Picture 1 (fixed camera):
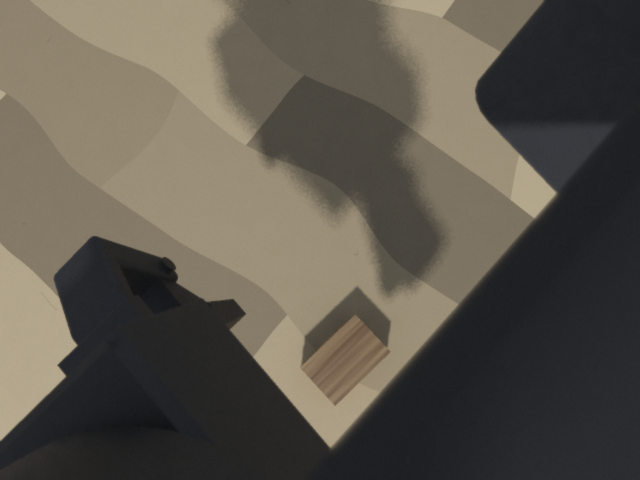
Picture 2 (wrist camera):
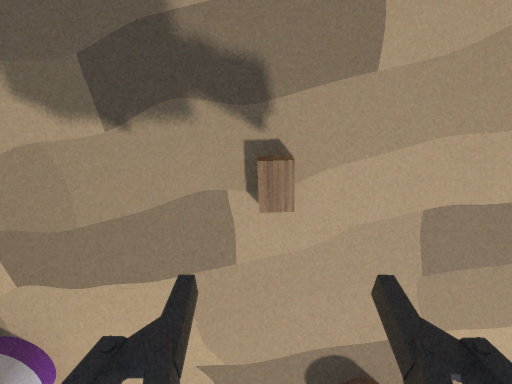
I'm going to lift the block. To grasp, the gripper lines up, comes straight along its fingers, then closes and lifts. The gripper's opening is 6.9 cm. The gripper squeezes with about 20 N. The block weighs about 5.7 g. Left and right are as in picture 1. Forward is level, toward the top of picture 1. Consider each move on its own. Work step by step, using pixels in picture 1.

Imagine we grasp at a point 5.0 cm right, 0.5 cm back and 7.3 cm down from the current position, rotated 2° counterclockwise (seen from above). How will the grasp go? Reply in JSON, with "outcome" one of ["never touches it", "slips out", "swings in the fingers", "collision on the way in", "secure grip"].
Open fingertips: (373, 340) and (490, 461)
Their height above the table: 0.7 cm
Way in: a finger hits the block at (360, 353).
Answer: {"outcome": "collision on the way in"}

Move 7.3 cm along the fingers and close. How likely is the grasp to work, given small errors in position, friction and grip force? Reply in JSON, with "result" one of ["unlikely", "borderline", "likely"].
Open fingertips: (292, 296) and (401, 420)
Their height above the table: 0.9 cm
Way in: clear.
The fingers overlap it by 0.6 cm from their tips.
Width at the pads: 2.1 cm
Once gripped, the pads press on it head-on.
Weight: about 5.7 g
Center of mass: (344, 358)
The pads can hold that.
Answer: {"result": "likely"}
